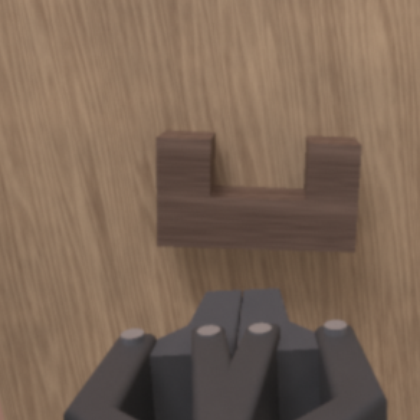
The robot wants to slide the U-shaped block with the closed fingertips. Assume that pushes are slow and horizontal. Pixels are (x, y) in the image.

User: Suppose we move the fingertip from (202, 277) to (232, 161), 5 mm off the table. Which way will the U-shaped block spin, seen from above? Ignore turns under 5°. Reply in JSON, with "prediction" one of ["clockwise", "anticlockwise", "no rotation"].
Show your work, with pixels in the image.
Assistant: In the image, it goes mostly up.
The center of mass is at (258, 198). Projected to the push's height, it's at (259, 194).
The push's line passes left of the center of mass.
Pushing up, left of the center of mass, turns it clockwise.
Answer: {"prediction": "clockwise"}
